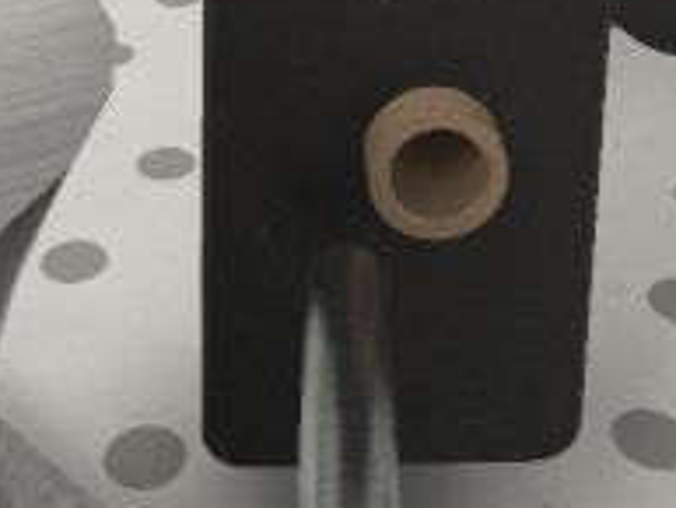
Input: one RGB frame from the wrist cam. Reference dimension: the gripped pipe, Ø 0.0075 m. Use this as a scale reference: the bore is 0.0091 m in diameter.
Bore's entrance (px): (438, 176)
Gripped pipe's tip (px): (346, 280)
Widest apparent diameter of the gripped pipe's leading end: 82 px
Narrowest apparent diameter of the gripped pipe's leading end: 73 px
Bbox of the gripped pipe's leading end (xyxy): [305, 244, 387, 317]
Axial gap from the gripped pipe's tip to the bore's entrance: 2 mm
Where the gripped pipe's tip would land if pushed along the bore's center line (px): (344, 265)
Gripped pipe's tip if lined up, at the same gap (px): (442, 190)

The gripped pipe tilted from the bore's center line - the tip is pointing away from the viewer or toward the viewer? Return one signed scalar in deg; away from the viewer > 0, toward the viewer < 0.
2

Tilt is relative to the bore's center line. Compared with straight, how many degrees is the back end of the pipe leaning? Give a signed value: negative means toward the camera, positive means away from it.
-2°

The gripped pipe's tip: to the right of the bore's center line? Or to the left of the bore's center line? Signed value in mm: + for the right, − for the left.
-10

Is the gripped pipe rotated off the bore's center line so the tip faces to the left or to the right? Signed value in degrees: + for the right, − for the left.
4

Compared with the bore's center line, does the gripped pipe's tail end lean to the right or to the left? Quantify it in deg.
Left, 4 degrees

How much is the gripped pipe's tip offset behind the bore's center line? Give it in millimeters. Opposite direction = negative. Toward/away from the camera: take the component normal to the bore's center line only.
7

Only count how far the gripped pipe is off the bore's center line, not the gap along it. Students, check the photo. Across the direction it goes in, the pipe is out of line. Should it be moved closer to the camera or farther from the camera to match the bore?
Closer
